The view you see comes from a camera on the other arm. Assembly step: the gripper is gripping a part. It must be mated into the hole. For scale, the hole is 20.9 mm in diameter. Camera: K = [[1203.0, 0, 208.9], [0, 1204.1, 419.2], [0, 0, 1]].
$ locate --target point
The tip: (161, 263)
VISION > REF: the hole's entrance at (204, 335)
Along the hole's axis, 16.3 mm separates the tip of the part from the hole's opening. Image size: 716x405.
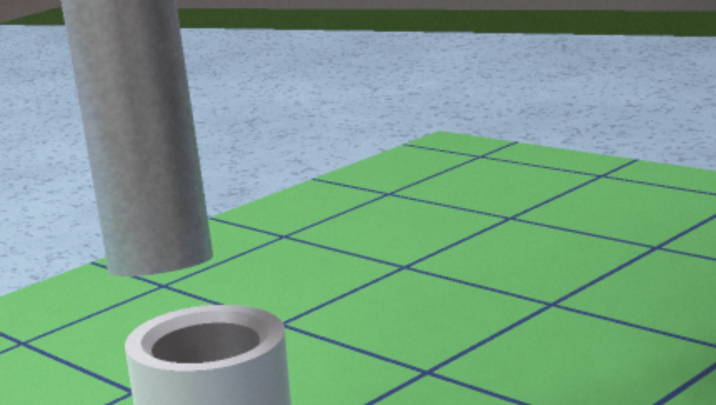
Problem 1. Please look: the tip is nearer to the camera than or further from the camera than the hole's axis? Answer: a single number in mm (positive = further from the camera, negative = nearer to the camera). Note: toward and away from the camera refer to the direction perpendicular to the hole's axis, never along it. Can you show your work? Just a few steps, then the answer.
Tip at (161, 263), hole at (204, 335)
Gap along the axis ≈ 16.3 mm
Pushed straight in, it lands at (171, 345)
Its miss has a component of 5.2 px nearer to the camera
Scale that way ≈ 2.09 px/mm
Offset = 5.2 / 2.09 = 2.5 mm
Answer: -2.5

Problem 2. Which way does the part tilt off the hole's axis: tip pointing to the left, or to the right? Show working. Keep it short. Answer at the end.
Tip at (161, 263)
30 mm back along its center line: (133, 95)
If it were straight, that would be at (138, 98)
The difference has a component of 5.0 px to the left
At about 5.78 px/mm, that's 5.0 / 5.78 = 0.9 mm
Its back end leans asin(0.9 / 30) = 2° that way, so its tip points to the right
Answer: Right

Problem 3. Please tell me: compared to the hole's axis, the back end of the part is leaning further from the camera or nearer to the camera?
Further
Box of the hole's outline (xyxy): [150, 314, 259, 359]
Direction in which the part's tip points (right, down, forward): [0.15, 0.94, 0.30]
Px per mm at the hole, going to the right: 5.2
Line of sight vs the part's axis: 80 deg
